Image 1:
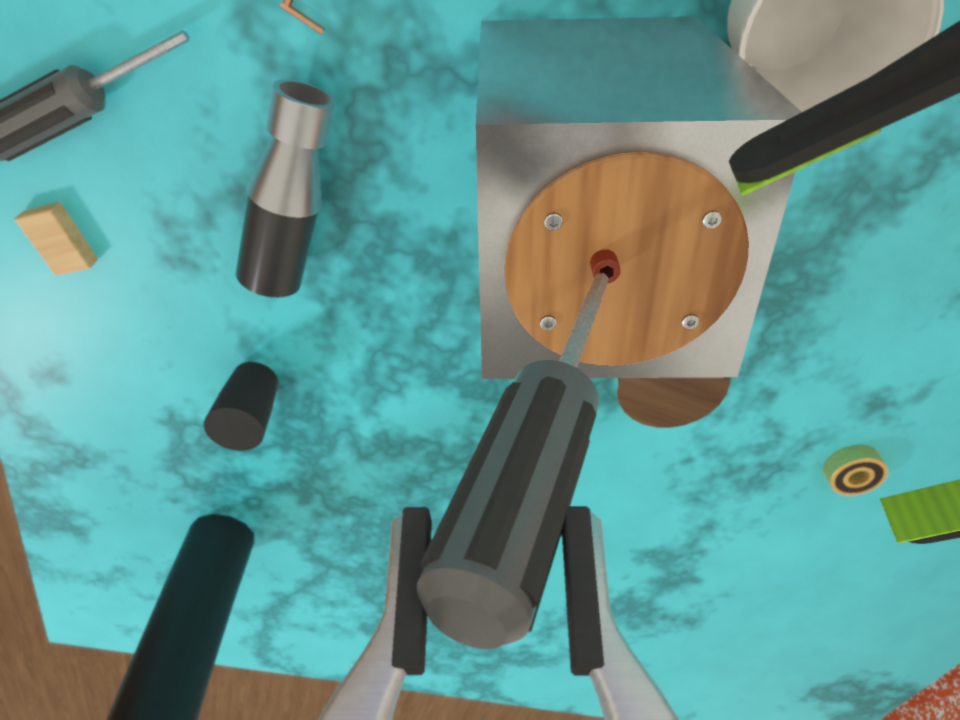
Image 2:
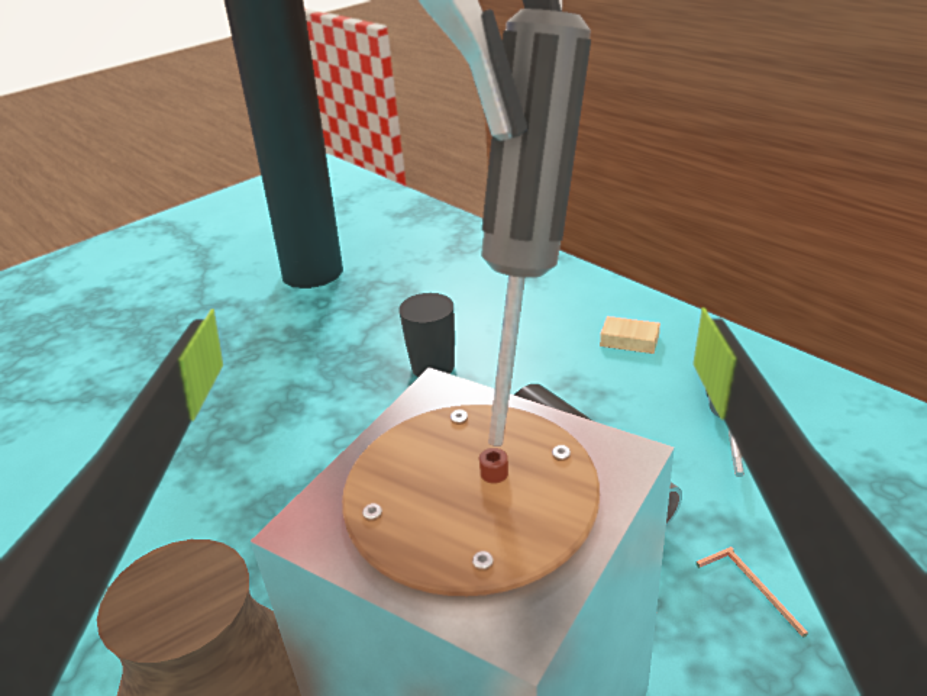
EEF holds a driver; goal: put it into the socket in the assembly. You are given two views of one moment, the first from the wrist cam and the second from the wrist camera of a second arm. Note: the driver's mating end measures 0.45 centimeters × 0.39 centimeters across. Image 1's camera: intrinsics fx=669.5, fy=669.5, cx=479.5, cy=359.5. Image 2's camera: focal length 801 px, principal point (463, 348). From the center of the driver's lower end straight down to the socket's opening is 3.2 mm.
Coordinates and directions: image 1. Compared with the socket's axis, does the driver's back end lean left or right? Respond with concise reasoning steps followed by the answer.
Tip at (601, 279)
50 mm back along its center line: (558, 388)
If it were straight, that would be at (630, 396)
The difference has a component of 68.1 px left
At about 4.48 px/mm, that's 68.1 / 4.48 = 15.2 mm
Its back end leans asin(15.2 / 50) = 18° that way, so its tip points right
So: Left

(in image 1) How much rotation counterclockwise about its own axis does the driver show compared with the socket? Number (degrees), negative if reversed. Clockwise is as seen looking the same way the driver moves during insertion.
-13

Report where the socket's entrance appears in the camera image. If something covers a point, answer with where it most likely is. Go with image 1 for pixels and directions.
(606, 272)

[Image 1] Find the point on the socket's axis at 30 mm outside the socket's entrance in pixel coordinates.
(623, 334)

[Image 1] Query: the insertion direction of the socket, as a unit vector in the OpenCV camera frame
[0.01, -0.62, 0.79]

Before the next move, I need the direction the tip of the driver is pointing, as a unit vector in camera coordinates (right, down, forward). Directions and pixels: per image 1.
[0.33, -0.59, 0.74]

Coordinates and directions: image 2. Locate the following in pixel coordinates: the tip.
(495, 443)

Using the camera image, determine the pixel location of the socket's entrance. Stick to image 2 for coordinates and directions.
(493, 456)

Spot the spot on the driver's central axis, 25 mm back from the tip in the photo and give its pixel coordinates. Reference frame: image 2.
(506, 359)

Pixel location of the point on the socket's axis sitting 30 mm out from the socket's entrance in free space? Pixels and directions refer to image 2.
(487, 370)

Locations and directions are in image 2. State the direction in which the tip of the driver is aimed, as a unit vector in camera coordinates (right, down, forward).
[-0.10, 0.94, 0.33]

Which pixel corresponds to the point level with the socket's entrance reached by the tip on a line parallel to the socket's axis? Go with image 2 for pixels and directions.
(496, 452)

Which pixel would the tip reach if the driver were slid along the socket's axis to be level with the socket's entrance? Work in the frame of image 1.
(600, 273)

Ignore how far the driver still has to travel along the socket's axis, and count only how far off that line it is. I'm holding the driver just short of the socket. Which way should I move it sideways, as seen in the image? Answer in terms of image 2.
Left.

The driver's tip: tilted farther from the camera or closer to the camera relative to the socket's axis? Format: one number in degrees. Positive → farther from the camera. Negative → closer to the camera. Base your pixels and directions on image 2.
-16

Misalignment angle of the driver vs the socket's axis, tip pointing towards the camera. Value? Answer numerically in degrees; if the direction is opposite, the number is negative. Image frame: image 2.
16
